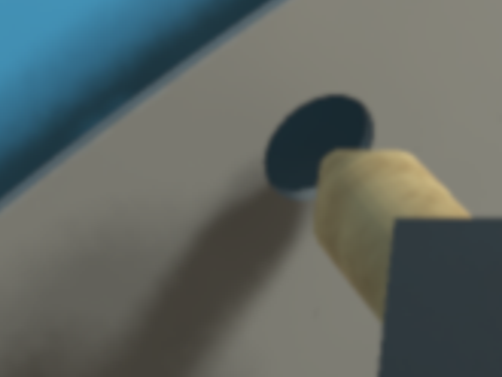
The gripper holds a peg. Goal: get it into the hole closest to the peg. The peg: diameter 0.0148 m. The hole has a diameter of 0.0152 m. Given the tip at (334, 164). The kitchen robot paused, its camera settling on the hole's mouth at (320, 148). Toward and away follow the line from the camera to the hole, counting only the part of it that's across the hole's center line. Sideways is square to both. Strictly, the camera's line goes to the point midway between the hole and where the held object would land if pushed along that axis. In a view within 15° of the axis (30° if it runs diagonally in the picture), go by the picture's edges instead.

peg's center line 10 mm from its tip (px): (375, 211)
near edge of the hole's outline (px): (289, 113)
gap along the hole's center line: 3.6 mm
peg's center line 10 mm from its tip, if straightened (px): (375, 211)
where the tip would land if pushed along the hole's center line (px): (320, 148)
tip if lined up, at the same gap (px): (333, 164)

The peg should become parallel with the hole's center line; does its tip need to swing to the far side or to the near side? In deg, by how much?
0°
